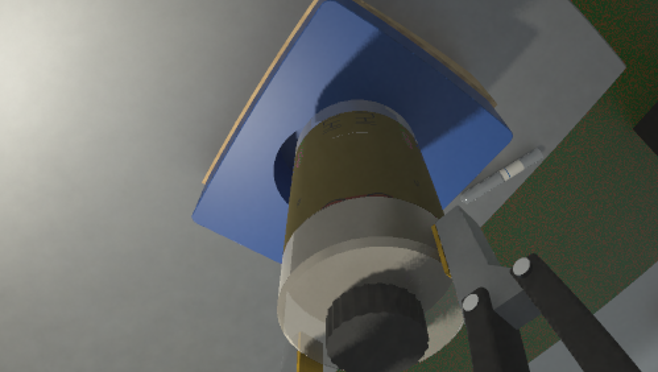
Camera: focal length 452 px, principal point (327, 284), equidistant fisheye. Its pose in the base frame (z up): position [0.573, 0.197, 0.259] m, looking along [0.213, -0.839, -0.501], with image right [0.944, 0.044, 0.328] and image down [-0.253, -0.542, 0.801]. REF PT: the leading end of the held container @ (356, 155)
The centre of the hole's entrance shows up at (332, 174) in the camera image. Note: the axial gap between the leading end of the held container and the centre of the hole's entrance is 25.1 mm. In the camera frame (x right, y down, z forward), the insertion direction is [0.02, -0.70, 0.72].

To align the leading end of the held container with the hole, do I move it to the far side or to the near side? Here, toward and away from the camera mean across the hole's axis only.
far side
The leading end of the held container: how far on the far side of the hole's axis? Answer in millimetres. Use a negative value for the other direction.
-26
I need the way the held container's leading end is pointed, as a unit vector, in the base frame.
[0.33, -0.24, -0.91]
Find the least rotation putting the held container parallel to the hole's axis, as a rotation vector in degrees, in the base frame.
[1, -1, 1]
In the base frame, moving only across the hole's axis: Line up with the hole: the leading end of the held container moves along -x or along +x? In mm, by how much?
-x, 13 mm
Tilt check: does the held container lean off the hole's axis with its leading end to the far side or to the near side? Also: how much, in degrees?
far side, 1 degree
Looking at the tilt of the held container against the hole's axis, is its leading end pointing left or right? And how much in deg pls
left, 1 degree
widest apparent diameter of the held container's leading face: 113 px
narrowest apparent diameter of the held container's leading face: 100 px
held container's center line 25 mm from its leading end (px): (359, 178)
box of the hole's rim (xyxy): [273, 120, 391, 221]
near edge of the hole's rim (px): (329, 120)
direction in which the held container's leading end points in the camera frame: [0.00, -0.69, 0.73]
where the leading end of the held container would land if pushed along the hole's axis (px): (355, 135)
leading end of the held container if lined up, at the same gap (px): (332, 196)
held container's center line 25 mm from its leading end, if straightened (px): (358, 179)
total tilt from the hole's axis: 1 degree
